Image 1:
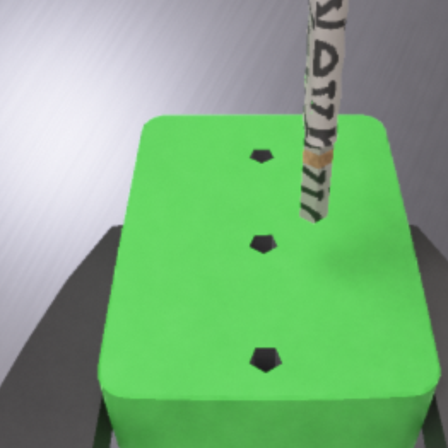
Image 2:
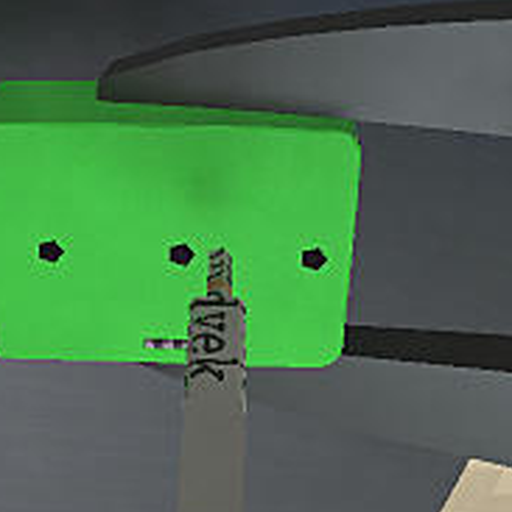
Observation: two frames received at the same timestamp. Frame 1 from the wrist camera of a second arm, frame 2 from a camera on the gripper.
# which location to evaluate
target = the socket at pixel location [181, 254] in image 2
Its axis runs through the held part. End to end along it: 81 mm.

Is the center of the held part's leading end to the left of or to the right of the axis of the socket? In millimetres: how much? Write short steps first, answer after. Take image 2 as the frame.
Tip at (219, 257), socket at (181, 254)
Gap along the axis ≈ 10.7 mm
Pushed straight in, it lands at (220, 221)
Its miss has a component of 37.0 px to the right
Scale that way ≈ 6.81 px/mm
Offset = 37.0 / 6.81 = 5.4 mm
Answer: Right, 5.4 mm
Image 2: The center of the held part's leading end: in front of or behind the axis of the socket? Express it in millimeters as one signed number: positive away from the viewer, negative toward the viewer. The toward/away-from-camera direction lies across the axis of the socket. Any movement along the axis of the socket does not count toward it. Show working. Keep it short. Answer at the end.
Image 2: tip at (219, 257), socket at (181, 254)
Image 1: tip at (313, 214), socket at (263, 243)
Let g be the gap along the axis, d the offset away from image 2's camera, and s the offset to the right in image 2
s ≈ 5.4 mm
In image 2 it looks -0.1 mm out along the axis: 0.5 g + 0.87 d - 0.03 s = -0.1
In image 1 it looks 3.7 mm out along the axis: 0.7 g + 0.01 d - 0.71 s = 3.7
Solving: g = 10.9 mm, d = -6.2 mm
Answer: -6.2
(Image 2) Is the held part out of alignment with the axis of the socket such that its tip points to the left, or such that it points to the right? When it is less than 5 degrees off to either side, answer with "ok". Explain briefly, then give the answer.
Tip at (219, 257)
50 mm back along its center line: (211, 496)
If it were straight, that would be at (211, 496)
The difference has a component of 0.0 px to the left
At about 9.63 px/mm, that's 0.0 / 9.63 = 0.0 mm
Its back end leans asin(0.0 / 50) = 0° that way
Answer: ok
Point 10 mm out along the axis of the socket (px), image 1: (264, 188)
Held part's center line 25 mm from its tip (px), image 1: (325, 33)
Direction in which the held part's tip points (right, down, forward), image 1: [0.00, 0.79, 0.61]
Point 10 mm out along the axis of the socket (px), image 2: (178, 289)
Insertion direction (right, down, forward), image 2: [0.03, -0.60, 0.80]
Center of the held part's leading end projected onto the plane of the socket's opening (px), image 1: (308, 273)
